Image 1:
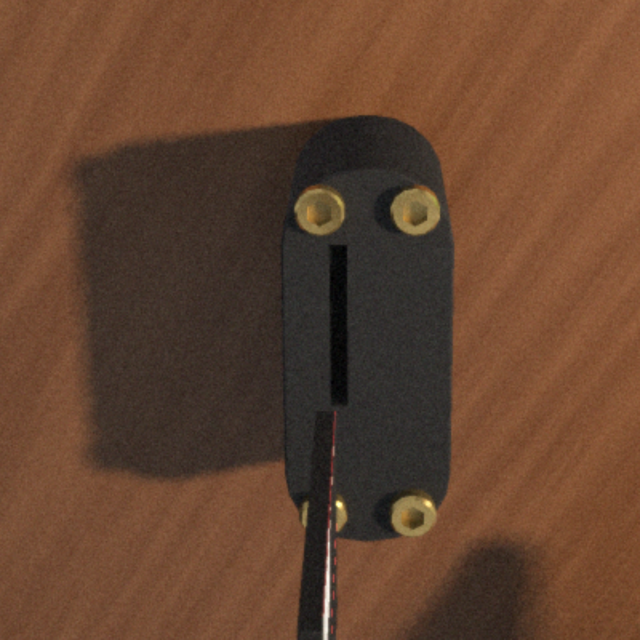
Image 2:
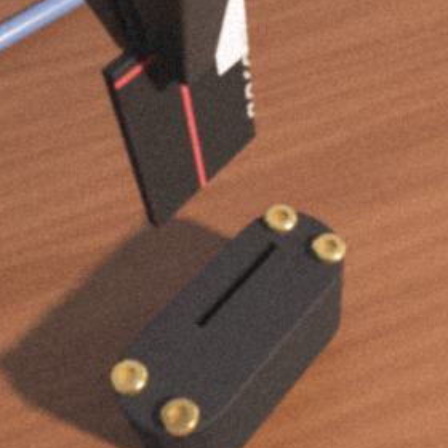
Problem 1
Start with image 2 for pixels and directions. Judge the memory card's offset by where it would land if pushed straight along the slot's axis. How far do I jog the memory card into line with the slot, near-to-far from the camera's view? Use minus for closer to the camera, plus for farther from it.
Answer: +1.8 mm
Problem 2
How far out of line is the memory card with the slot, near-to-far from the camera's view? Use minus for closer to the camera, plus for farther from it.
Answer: -1.8 mm
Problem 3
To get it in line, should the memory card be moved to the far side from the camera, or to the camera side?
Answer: To the far side from the camera, 1.8 mm.
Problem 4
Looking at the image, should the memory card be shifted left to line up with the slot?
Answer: No
